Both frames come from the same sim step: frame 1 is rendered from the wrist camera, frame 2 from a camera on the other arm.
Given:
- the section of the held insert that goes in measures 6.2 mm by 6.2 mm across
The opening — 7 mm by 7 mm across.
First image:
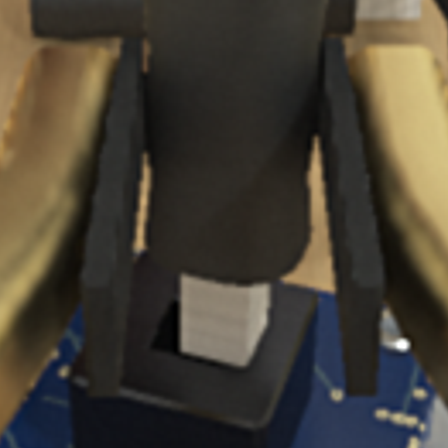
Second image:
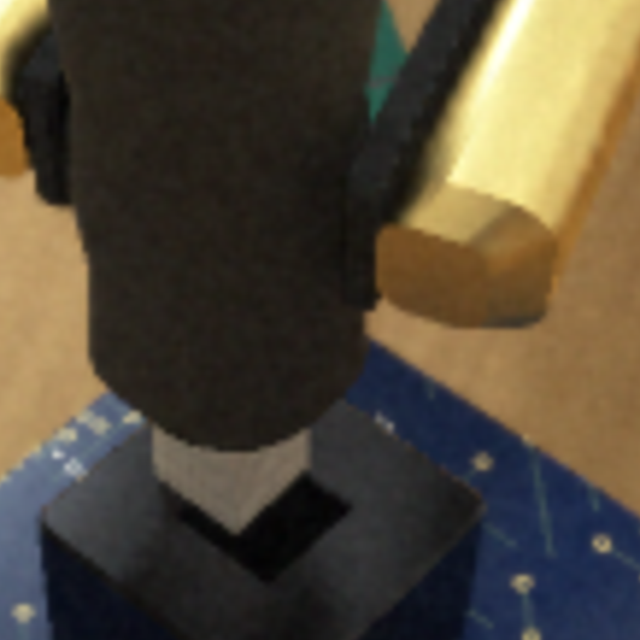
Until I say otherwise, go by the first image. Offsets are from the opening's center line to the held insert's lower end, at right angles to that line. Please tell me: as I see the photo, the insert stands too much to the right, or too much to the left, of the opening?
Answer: Too much to the right

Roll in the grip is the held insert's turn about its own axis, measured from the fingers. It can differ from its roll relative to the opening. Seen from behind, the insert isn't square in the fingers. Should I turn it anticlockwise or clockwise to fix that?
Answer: anticlockwise

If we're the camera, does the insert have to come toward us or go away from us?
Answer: away from us

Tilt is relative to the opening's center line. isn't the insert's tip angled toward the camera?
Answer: yes

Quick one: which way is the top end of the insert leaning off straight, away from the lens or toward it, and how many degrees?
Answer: Away from the lens, 2°

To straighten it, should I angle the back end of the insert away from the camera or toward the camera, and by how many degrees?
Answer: Toward the camera, 2 degrees
